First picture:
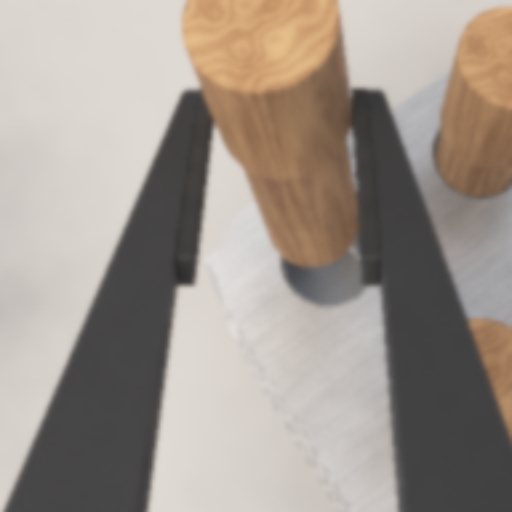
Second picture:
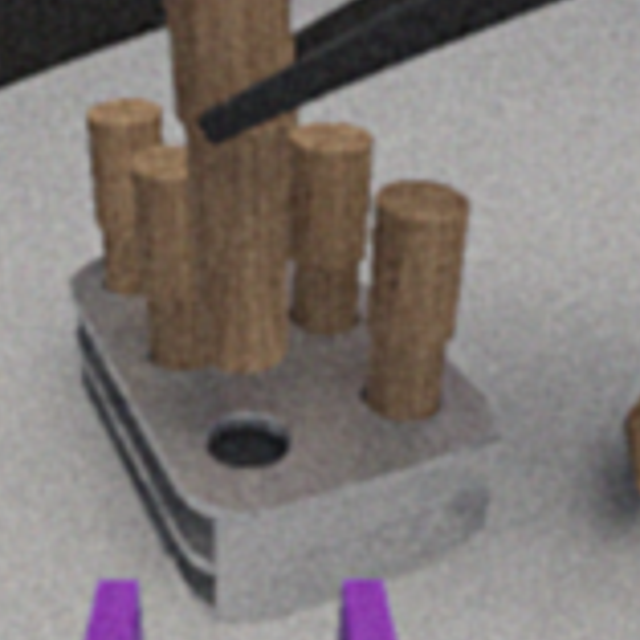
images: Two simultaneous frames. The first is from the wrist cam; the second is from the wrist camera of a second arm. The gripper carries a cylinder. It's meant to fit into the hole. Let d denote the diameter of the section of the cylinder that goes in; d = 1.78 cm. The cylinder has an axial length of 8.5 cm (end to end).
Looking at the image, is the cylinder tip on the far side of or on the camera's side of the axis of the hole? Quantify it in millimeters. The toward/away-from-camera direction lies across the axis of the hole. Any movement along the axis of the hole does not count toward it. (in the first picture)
Camera's side, 0.3 mm
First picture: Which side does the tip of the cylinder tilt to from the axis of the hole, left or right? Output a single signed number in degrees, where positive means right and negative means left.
5
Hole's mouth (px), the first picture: [327, 258]
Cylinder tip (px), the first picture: [312, 219]
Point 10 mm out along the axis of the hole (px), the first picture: [328, 245]
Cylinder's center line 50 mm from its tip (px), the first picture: [286, 119]
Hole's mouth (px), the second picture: [247, 440]
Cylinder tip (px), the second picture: [244, 346]
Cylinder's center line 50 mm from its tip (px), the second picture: [234, 121]
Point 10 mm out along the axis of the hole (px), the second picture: [247, 404]
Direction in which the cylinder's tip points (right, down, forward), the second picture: [0.04, 0.77, 0.64]
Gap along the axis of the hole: 27.5 mm
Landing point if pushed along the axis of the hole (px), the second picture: [245, 449]
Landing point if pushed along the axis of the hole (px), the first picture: [311, 258]
